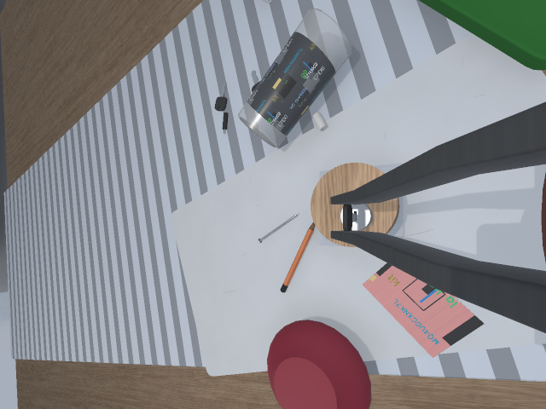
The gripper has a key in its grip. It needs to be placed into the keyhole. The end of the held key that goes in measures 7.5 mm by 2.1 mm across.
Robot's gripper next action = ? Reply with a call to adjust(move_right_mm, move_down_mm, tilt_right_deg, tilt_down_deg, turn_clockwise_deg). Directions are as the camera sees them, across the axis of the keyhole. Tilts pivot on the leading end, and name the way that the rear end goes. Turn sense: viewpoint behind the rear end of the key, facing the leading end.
adjust(0.1, -1.4, -2, -2, 0)
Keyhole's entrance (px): (355, 215)
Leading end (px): (354, 217)
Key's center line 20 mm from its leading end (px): (350, 217)
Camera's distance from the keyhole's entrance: 22.1 cm
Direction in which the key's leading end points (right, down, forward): [0.47, 0.00, 0.88]
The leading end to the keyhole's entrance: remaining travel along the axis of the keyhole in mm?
Hard to tell from nearly end-on: about 0 to 20 mm. A look from the side would settle it.
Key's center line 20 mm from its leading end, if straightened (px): (349, 216)
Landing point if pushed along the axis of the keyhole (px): (354, 217)
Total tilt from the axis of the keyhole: 2°
